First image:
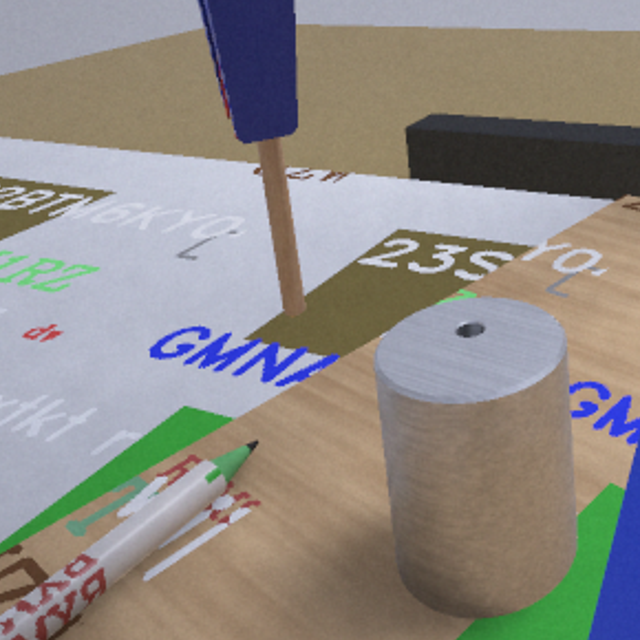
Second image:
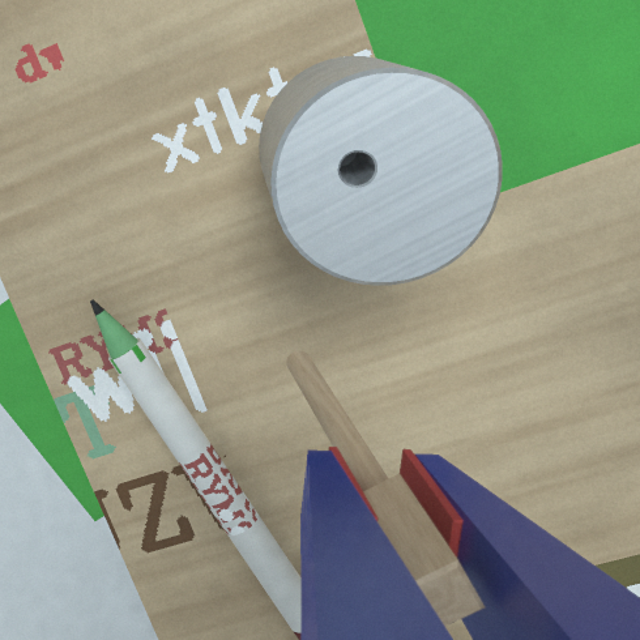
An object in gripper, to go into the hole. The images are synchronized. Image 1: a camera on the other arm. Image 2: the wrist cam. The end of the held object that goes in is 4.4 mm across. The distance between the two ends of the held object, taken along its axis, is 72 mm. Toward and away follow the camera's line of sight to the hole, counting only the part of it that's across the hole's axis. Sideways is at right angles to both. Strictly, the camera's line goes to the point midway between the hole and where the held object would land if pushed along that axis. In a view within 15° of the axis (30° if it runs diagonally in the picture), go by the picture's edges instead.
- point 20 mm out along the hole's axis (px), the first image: [462, 243]
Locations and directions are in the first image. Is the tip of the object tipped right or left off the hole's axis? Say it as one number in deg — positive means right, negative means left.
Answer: -0.3
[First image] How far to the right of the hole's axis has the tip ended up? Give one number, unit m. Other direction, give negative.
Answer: -0.0352
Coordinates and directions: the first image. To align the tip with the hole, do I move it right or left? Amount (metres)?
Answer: right, 0.0352 m
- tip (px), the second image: [298, 361]
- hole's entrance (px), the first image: [470, 328]
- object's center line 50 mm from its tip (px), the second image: [383, 501]
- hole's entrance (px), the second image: [357, 168]
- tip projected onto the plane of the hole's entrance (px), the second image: [293, 342]
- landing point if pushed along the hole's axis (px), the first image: [301, 357]
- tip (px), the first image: [294, 310]
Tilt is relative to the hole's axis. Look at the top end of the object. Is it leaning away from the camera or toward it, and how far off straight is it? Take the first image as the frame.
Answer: Toward the camera, 8.4 degrees
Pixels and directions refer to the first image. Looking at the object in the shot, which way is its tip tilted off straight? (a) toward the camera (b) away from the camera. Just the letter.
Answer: b
